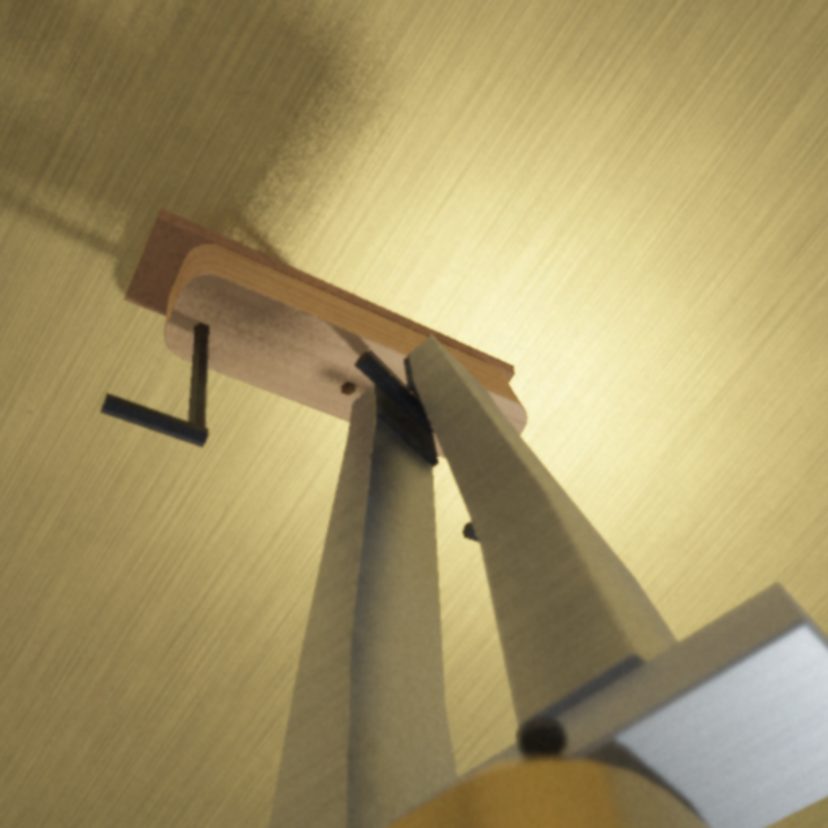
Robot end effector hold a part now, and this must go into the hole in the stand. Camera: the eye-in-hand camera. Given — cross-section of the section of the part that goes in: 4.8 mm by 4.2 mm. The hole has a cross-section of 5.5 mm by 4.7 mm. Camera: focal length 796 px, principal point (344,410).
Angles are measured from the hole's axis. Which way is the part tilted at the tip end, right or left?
Left

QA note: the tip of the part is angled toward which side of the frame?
Left

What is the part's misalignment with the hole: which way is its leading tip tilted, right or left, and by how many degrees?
Left, 7 degrees

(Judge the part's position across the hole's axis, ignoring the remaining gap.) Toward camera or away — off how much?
10 mm toward the camera.

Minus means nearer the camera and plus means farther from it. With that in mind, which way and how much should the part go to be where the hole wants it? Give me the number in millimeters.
+10 mm

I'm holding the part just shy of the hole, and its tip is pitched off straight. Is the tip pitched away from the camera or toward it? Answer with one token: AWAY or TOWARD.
AWAY

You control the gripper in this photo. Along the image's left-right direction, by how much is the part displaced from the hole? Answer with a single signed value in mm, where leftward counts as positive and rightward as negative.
-9 mm
